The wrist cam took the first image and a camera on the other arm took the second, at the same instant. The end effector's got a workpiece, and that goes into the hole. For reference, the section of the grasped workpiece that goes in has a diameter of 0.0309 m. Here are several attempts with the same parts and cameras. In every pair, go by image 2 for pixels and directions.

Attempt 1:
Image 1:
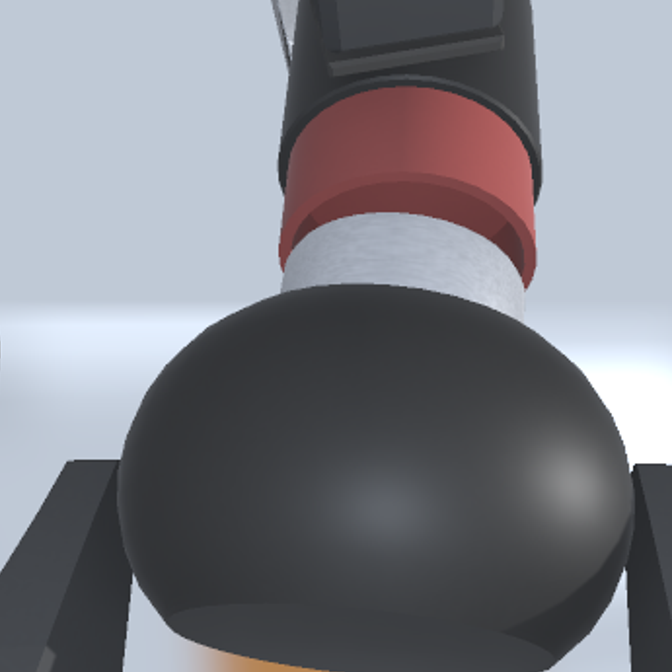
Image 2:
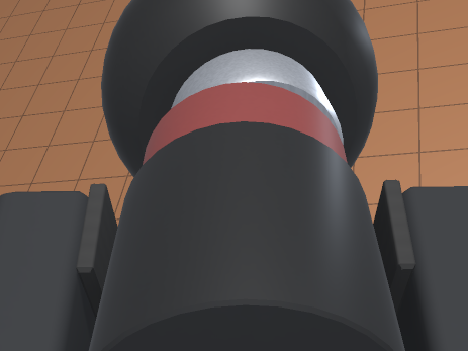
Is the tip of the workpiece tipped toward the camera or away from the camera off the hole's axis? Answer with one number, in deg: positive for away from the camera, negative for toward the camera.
-4

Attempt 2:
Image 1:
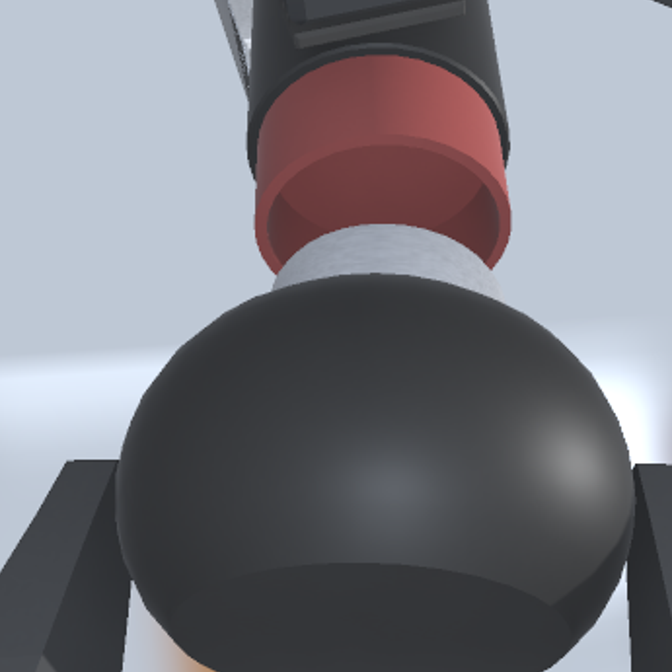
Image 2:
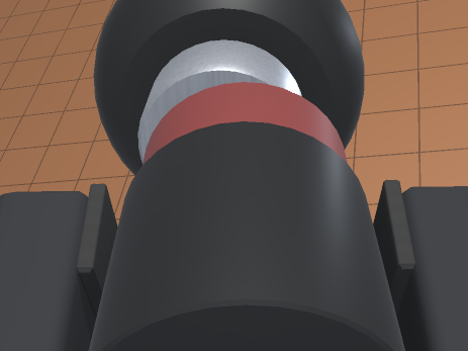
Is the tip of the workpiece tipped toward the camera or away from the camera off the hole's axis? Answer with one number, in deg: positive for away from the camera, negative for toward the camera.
-5

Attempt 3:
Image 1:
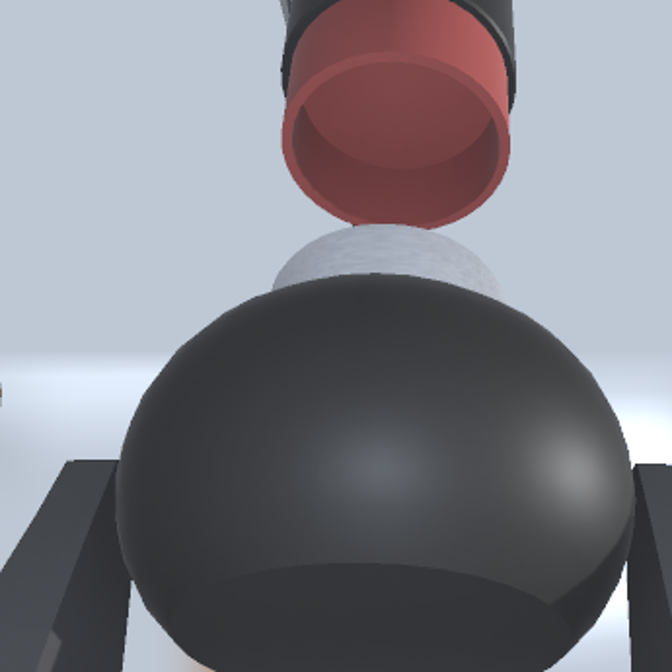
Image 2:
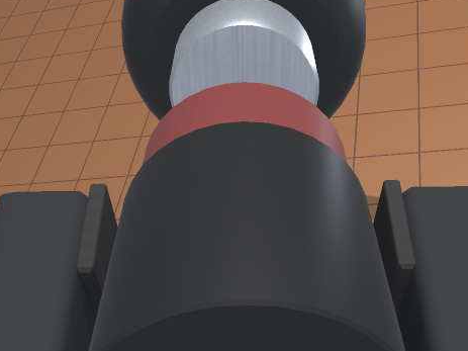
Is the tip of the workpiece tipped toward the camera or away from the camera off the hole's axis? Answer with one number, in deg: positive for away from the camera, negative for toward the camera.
0
